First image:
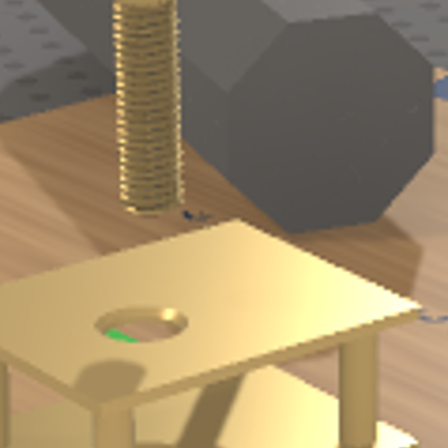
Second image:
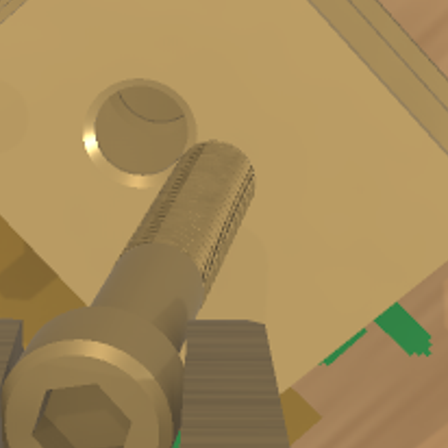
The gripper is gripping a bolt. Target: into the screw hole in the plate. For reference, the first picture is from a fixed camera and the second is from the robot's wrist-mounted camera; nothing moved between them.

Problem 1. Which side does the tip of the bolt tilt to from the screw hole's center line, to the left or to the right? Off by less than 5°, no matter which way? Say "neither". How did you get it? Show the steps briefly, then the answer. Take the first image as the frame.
Tip at (151, 203)
20 mm back along its center line: (146, 56)
If it were straight, that would be at (149, 51)
The difference has a component of 2.9 px to the left
At about 8.12 px/mm, that's 2.9 / 8.12 = 0.4 mm
Its tail end leans asin(0.4 / 20) = 1° that way, so its tip points to the right
Answer: neither
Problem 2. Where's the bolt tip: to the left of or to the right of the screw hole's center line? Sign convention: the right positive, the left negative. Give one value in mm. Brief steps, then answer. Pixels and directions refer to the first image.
Tip at (151, 203), screw hole at (141, 324)
Gap along the axis ≈ 12.7 mm
Pushed straight in, it lands at (153, 297)
Its miss has a component of 11.5 px to the right
Scale that way ≈ 8.03 px/mm
Offset = 11.5 / 8.03 = 1.4 mm
Answer: 1.4
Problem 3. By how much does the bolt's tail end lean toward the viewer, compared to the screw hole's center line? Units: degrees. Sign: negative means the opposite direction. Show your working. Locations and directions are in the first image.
Tip at (151, 203)
20 mm back along its center line: (146, 56)
If it were straight, that would be at (149, 51)
The difference has a component of 4.7 px toward the viewer
At about 2.51 px/mm, that's 4.7 / 2.51 = 1.9 mm
Its tail end leans asin(1.9 / 20) = 5° that way, so its tip points away from the viewer
Answer: 5
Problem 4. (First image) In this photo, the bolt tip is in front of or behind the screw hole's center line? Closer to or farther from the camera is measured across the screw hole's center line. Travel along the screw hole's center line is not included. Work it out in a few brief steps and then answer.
The first image: tip at (151, 203), screw hole at (141, 324)
The second image: tip at (215, 178), screw hole at (140, 133)
Let g be the gap along the axis, d the offset away from the first image's camera, and s the offset to the right in the first image
s ≈ 1.4 mm
In the first image it looks 14.9 mm out along the axis: 0.92 g + 0.38 d = 14.9
In the second image it looks 8.2 mm across the axis (right is positive): 0.89 d + 0.46 s = 8.2
Solving: g = 12.7 mm, d = 8.5 mm
Answer: Behind
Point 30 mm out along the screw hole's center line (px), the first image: (138, 93)
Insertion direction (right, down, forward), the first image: [-0.01, 0.97, 0.25]
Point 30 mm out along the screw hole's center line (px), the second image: (102, 237)
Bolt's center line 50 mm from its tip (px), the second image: (97, 400)
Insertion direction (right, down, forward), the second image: [0.05, -0.26, 0.96]
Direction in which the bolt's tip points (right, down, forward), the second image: [0.15, -0.25, 0.96]
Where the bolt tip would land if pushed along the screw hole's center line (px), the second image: (224, 138)
